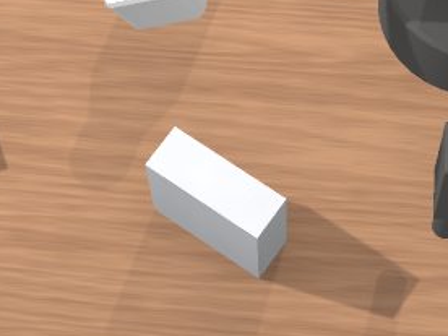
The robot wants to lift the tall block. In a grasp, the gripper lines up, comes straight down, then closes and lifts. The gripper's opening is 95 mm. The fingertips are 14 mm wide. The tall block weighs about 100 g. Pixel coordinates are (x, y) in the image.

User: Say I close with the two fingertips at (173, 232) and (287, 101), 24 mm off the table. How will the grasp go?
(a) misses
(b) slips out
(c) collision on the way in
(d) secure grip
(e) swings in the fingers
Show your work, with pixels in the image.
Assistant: Way in: clear.
The fingers overlap it by 41 mm from their tips.
Width at the pads: 27 mm
Once gripped, the pads press on it about 5° from head-on.
Weight: about 100 g
Center of mass: (217, 204), 10 mm horizontally from the middle of where it's gripped
The pads can hold that.
Answer: d
